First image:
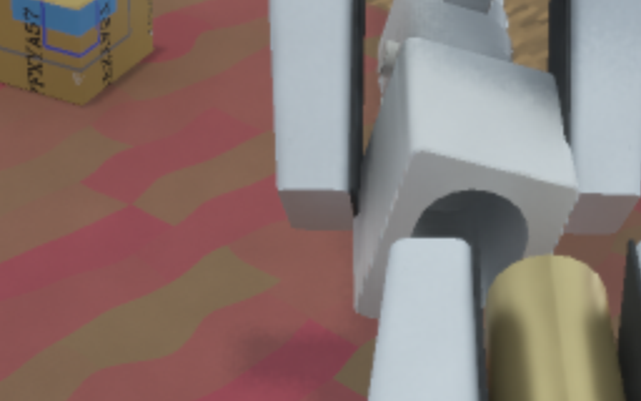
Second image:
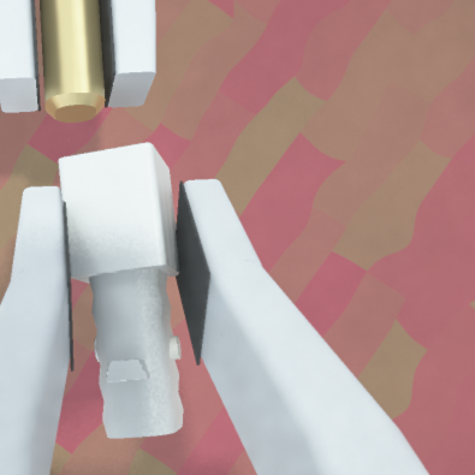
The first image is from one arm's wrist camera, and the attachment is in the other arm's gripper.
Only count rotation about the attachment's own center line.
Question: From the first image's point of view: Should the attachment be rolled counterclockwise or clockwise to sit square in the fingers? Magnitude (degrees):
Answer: counterclockwise, 17.1 degrees
